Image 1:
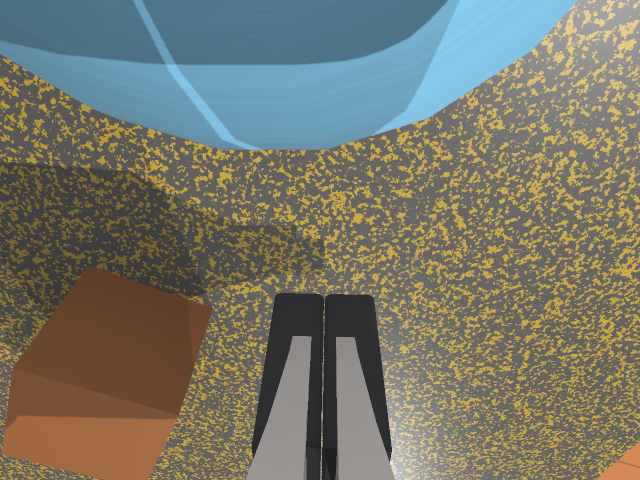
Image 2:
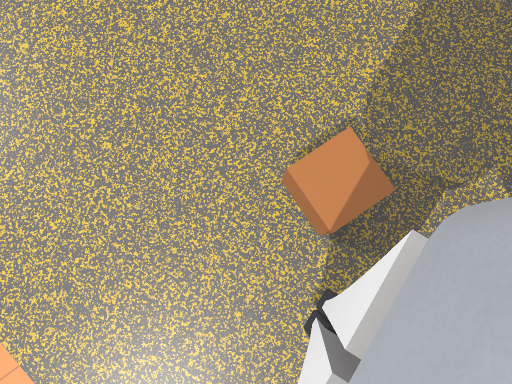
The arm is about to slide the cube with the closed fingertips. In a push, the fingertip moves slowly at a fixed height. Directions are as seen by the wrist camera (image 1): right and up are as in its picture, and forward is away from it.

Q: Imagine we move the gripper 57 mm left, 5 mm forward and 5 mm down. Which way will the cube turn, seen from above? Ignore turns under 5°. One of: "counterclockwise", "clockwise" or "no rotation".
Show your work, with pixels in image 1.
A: The push goes from (324, 312) to (62, 332).
In image 1, it goes mostly left.
The center of mass is at (115, 375). Projected to the push's height, it's at (110, 385).
The push's line passes above the center of mass.
Pushing left, above the center of mass, turns it counterclockwise.
Answer: counterclockwise
